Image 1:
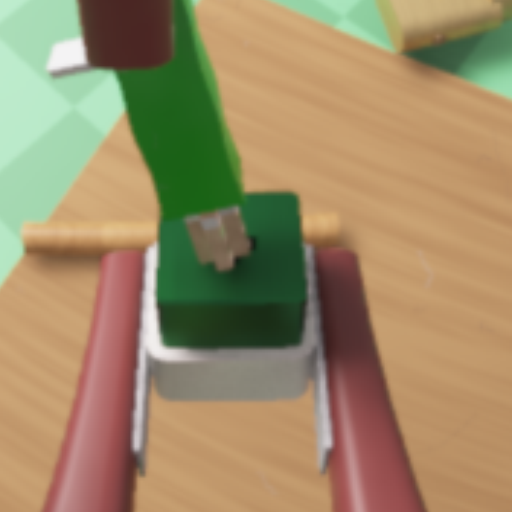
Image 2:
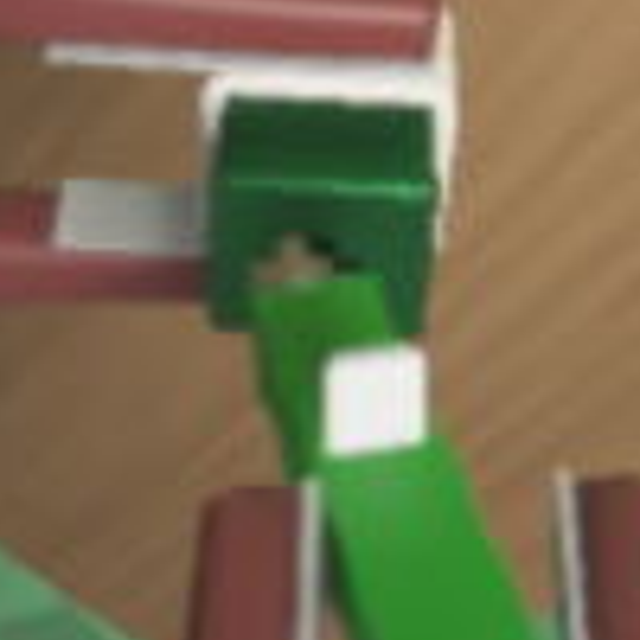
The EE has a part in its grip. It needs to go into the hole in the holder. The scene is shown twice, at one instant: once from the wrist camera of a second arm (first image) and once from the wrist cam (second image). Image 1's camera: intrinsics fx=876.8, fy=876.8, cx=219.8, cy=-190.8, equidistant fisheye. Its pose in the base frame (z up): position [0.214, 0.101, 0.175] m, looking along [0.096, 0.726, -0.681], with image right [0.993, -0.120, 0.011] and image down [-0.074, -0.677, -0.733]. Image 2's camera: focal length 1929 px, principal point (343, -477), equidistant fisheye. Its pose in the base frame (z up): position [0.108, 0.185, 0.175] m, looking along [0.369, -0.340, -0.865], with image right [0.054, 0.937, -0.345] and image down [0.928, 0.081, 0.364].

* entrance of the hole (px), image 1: (230, 243)
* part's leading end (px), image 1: (225, 254)
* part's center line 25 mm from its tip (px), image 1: (169, 86)
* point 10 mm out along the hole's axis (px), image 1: (230, 192)
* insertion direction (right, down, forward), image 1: [0.01, 0.92, 0.40]
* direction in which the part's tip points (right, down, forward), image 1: [0.25, 0.95, 0.18]
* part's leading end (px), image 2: (289, 268)
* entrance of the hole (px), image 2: (320, 266)
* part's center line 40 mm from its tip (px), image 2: (407, 572)
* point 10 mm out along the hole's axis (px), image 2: (317, 353)
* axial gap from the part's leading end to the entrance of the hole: 1.0 mm
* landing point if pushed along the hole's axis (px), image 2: (289, 259)
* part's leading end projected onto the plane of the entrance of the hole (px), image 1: (225, 259)
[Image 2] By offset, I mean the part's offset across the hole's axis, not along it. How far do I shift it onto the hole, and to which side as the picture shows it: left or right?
2.6 mm to the right
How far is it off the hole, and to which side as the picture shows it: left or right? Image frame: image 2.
2.6 mm to the left
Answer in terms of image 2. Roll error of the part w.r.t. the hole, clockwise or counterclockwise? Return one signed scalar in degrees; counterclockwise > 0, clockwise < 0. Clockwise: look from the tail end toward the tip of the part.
3
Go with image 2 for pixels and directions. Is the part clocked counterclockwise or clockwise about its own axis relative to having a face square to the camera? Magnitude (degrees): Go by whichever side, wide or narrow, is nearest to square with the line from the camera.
Unclear from this view: probably between 30° clockwise and 0°. I'd look again from closer, or from another side.
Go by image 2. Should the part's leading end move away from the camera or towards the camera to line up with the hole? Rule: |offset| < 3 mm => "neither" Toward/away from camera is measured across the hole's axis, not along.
neither
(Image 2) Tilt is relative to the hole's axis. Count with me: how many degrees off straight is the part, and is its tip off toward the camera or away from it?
14 degrees, away from the camera.
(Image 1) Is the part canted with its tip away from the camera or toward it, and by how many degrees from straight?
Tip toward the camera, 13°
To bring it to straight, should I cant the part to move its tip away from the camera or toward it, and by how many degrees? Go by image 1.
Tip away from the camera, 13°
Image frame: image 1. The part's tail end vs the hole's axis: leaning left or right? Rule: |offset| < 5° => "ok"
left
